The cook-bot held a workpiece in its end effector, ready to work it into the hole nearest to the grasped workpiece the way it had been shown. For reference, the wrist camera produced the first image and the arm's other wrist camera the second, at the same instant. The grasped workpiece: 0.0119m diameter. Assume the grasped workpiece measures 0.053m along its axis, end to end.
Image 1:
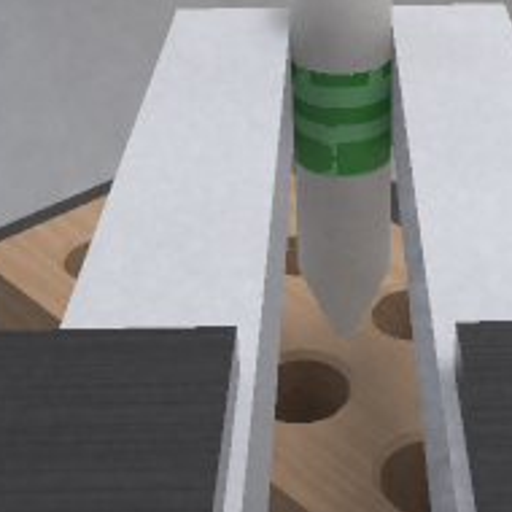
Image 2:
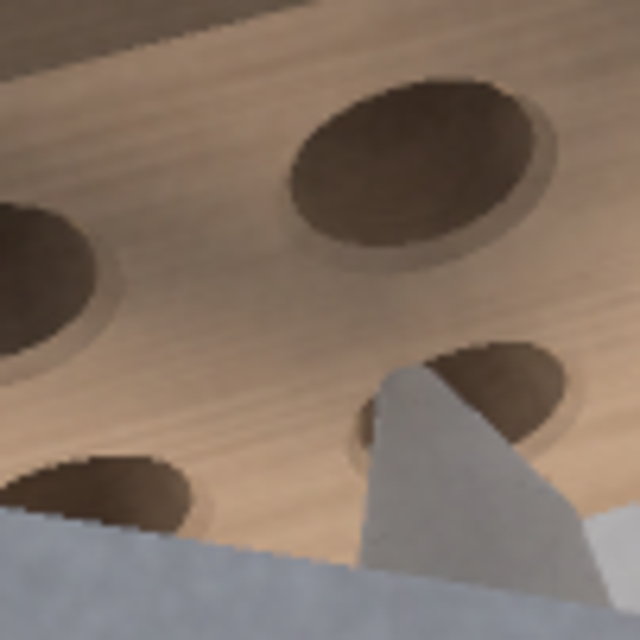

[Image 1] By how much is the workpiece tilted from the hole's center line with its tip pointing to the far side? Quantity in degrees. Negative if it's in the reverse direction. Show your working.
If it were straight, the workpiece would be seen about 53° from end-on
It's seen about 53° from end-on
Its tail end leans 53 - 53 = 0°
=> 0
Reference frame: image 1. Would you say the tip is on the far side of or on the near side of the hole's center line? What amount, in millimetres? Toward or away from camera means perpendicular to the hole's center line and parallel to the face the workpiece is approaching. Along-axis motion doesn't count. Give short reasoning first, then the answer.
Image 1: tip at [345, 331], hole at [301, 384]
Image 2: tip at [406, 382], hole at [419, 181]
Let g be the gap along the axis, d the offset away from image 1's camera, and s the offset to the right in image 1
s ≈ 6.1 mm
In image 1 it looks 6.5 mm out along the axis: 0.77 g + 0.64 d - 0.02 s = 6.5
In image 2 it looks -4.4 mm across the axis (right is positive): 0.65 d - 0.76 s = -4.4
Solving: g = 8.3 mm, d = 0.4 mm
=> 0.4 mm to the far side
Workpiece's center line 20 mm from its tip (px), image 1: [343, 200]
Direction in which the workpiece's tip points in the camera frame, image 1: [0.01, 0.91, 0.41]
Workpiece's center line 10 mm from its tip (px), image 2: [465, 542]
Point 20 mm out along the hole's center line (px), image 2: [541, 503]
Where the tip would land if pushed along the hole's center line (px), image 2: [359, 254]
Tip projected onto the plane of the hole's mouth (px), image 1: [346, 381]
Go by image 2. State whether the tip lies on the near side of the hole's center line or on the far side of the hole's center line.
Far side
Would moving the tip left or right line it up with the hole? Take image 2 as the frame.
Right
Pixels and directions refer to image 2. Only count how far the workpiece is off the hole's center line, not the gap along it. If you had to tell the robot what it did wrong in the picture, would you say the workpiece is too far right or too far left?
I'd say it's too far left.
